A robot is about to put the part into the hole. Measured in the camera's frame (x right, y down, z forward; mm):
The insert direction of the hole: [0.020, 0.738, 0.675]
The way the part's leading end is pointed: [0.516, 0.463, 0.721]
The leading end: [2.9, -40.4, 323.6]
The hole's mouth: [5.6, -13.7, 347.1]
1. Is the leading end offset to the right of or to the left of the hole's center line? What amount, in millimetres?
2.0 mm left
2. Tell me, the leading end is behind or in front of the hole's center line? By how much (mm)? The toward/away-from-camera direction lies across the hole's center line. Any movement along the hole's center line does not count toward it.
0.6 mm behind
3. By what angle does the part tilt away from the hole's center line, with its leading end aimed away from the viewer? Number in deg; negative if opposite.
14.7
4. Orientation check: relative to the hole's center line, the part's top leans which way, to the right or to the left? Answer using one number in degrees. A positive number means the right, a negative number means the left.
-29.9
